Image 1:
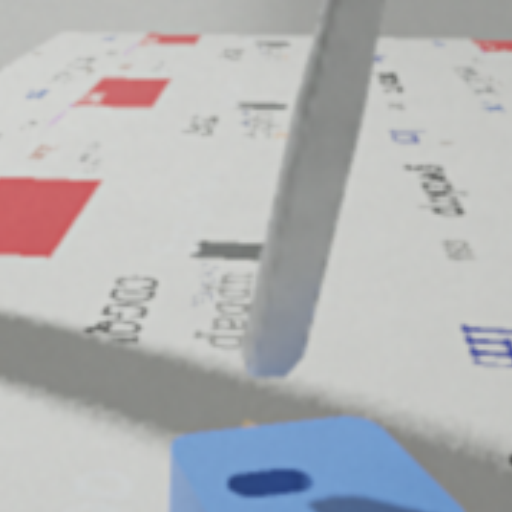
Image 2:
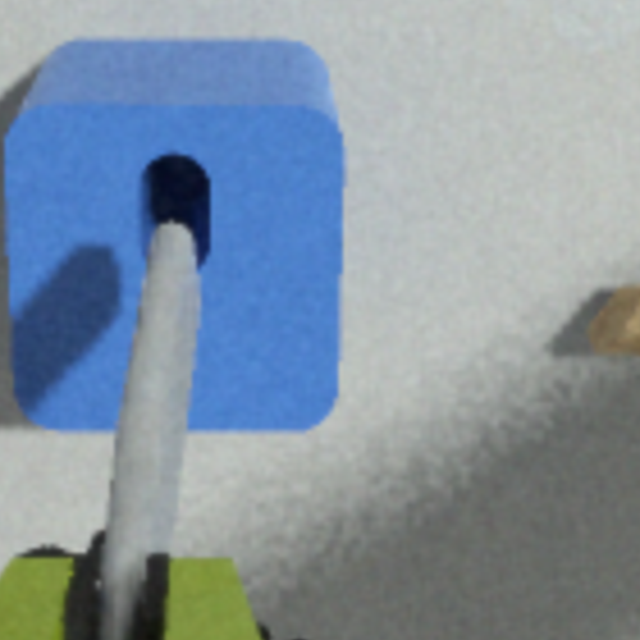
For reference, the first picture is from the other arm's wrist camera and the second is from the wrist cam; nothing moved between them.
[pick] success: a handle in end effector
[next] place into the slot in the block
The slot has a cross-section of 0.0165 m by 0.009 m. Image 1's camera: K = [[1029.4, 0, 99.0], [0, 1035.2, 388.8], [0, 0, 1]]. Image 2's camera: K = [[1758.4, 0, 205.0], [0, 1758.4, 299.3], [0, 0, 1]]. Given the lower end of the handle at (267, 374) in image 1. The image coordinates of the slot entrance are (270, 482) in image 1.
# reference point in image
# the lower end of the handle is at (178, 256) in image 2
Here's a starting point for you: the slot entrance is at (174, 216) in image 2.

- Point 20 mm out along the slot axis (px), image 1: (277, 384)
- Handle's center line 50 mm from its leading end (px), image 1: (335, 84)
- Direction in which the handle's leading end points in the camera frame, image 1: [-0.14, 0.89, 0.43]
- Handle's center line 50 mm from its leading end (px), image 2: (143, 497)
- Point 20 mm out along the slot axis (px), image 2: (168, 264)
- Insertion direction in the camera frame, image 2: [0.02, -0.33, 0.94]
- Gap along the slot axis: 21.7 mm
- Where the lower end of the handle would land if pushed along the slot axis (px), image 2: (183, 204)
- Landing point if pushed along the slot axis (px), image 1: (259, 480)
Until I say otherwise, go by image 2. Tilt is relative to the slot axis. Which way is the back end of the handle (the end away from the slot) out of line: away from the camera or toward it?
Away from the camera
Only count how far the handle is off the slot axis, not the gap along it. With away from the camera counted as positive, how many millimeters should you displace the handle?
1.7 mm
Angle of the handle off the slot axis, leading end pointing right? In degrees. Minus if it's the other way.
1
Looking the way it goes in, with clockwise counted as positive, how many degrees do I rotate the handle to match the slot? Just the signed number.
+6
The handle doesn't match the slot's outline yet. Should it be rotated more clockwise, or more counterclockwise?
It should be rotated more clockwise.
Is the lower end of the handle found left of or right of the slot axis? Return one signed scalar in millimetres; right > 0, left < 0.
1.0
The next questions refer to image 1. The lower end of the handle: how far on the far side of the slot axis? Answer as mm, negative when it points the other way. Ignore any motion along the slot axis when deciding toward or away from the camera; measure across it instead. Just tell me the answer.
0.4
